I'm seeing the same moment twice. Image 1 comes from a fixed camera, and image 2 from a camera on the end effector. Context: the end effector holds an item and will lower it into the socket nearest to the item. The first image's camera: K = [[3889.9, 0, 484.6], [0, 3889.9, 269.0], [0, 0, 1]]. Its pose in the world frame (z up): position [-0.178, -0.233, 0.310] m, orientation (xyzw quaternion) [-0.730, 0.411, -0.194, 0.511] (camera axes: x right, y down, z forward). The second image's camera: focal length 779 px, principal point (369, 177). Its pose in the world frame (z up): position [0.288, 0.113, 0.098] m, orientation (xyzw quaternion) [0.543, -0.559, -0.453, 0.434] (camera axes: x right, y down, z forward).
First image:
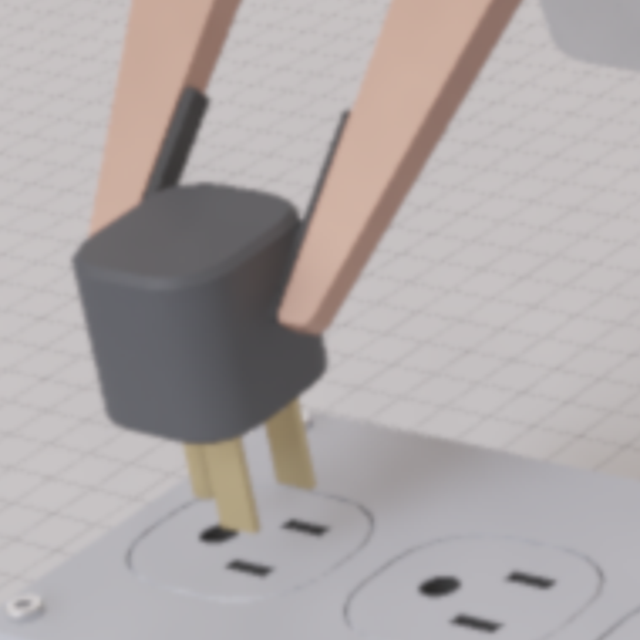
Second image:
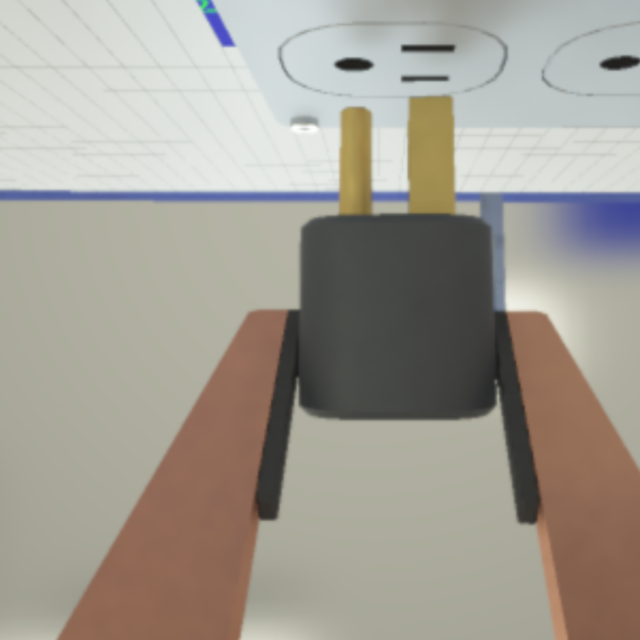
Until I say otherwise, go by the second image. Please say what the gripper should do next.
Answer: Tilt the item's back end 2° toward the viewer, pivoting on its leading end. Move the item 1 mm toward the viewer. Then slide it straight in.
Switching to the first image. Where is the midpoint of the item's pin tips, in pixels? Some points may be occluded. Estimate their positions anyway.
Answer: (241, 501)
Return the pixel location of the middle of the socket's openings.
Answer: (250, 541)
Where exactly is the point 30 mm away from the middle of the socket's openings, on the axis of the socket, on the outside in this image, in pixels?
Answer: (215, 352)
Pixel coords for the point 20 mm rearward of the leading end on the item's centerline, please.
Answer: (215, 377)
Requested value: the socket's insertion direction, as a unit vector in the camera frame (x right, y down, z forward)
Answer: [0.14, 0.90, 0.40]
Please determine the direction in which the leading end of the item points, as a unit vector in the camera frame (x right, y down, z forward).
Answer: [0.16, 0.89, 0.44]
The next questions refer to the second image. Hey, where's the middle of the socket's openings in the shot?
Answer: (392, 64)
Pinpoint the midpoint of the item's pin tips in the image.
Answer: (394, 109)
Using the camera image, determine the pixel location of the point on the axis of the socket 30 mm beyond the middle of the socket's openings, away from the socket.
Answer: (392, 262)
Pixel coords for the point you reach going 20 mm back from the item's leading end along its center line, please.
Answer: (395, 242)
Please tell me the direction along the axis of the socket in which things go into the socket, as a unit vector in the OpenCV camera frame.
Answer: [0.01, -0.98, 0.21]
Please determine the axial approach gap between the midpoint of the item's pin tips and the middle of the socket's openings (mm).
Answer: 7 mm
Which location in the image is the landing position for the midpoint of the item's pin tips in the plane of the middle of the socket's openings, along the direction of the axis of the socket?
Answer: (394, 65)
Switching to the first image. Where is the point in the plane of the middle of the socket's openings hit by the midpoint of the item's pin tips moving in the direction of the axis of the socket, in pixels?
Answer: (249, 543)
